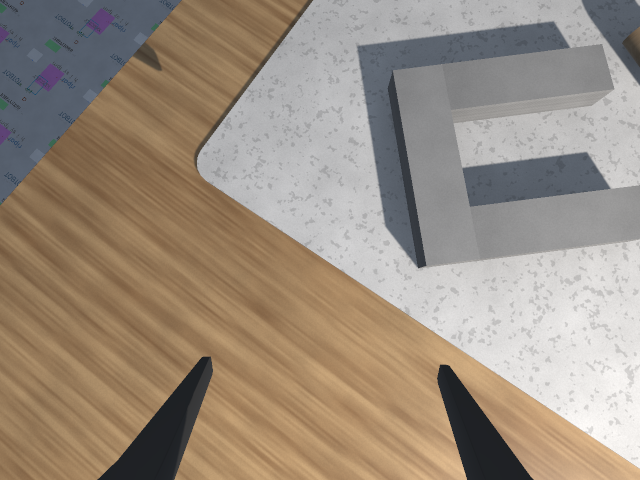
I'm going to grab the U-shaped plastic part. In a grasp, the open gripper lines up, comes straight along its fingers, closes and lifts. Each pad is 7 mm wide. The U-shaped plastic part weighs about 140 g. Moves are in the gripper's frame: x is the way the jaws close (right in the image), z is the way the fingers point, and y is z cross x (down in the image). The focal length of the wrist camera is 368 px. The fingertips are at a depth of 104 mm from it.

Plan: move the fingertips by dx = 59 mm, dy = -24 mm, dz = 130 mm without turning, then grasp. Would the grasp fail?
No

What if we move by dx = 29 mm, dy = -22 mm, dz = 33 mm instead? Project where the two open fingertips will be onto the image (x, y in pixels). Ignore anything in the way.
(319, 244) and (511, 249)

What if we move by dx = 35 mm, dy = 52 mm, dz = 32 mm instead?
(330, 402) and (483, 407)
